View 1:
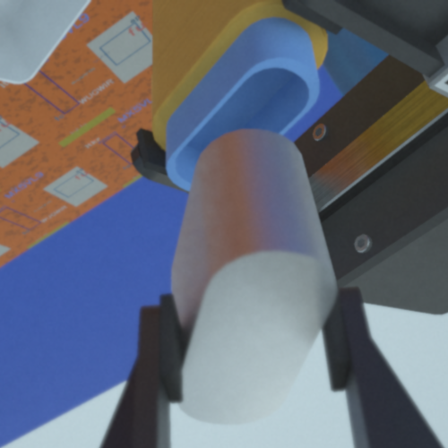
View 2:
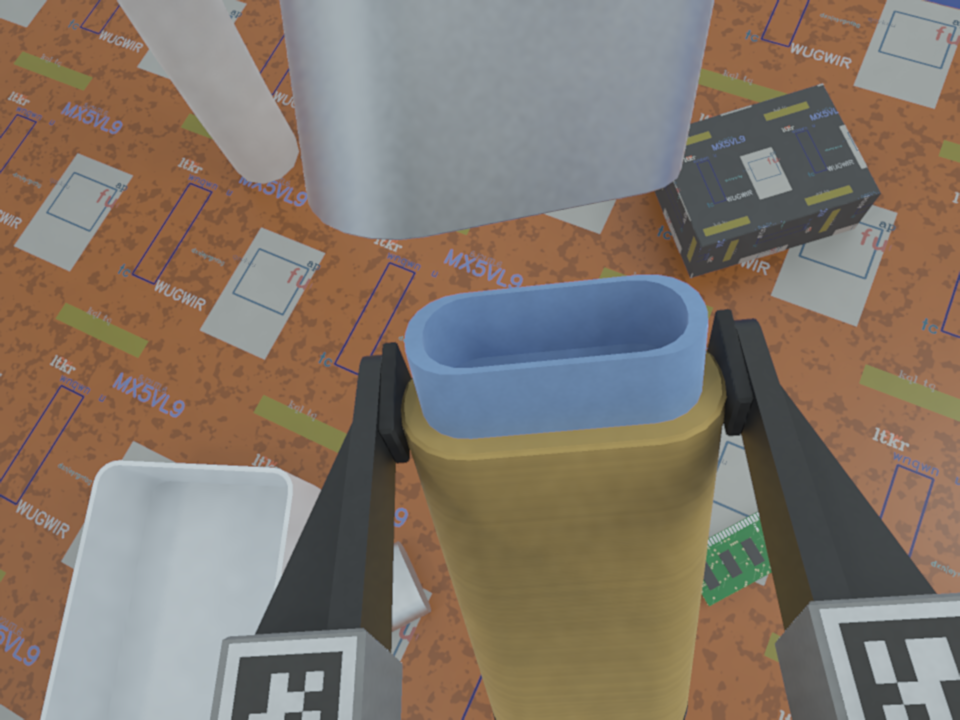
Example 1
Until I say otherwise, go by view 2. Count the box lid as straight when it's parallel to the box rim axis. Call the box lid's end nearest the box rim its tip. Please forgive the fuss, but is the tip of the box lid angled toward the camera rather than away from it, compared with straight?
Yes
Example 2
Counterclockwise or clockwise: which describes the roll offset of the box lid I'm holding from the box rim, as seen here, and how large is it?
Counterclockwise, 24.4°.
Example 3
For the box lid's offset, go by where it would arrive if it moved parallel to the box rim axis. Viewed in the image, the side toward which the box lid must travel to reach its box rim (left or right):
Right
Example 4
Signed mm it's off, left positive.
4.1 mm
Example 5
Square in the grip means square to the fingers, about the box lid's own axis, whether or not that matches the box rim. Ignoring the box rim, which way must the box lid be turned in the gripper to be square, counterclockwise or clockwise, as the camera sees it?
It must be turned counterclockwise in the gripper.
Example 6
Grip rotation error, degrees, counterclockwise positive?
-18.0°
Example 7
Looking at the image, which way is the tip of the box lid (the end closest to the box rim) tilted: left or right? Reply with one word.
left
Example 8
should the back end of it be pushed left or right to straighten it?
left
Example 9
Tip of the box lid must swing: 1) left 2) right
2
